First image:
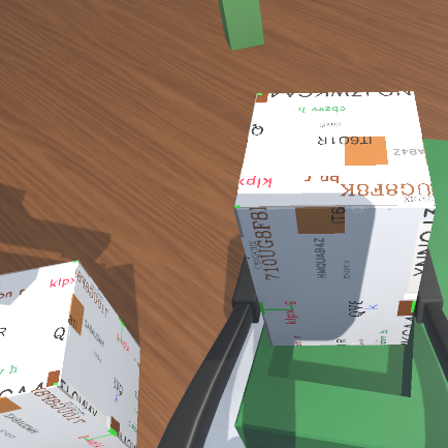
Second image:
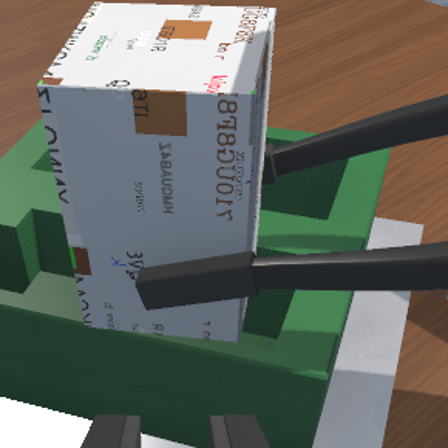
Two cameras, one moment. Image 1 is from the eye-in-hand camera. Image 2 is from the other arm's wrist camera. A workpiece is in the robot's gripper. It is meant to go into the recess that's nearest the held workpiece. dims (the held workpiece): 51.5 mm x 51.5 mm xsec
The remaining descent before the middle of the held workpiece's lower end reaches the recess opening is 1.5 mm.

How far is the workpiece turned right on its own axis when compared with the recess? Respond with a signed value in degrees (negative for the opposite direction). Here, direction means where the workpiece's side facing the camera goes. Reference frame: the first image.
9
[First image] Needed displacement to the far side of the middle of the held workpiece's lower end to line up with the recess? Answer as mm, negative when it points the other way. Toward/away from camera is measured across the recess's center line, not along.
-14.7
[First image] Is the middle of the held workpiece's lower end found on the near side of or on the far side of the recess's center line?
far side
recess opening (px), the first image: (347, 321)
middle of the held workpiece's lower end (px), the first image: (338, 287)
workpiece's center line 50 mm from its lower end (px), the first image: (336, 204)
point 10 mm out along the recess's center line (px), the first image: (348, 308)
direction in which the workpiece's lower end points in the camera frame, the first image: [0.02, 0.66, 0.75]
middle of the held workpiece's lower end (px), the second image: (175, 284)
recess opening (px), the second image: (218, 285)
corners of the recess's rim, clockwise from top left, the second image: (173, 231), (307, 255), (273, 350), (122, 318)
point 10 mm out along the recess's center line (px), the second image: (219, 261)
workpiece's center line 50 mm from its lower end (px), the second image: (169, 144)
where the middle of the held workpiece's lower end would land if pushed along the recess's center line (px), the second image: (175, 288)
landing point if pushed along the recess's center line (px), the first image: (338, 289)
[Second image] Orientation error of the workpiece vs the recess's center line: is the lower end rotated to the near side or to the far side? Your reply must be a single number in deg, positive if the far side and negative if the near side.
1
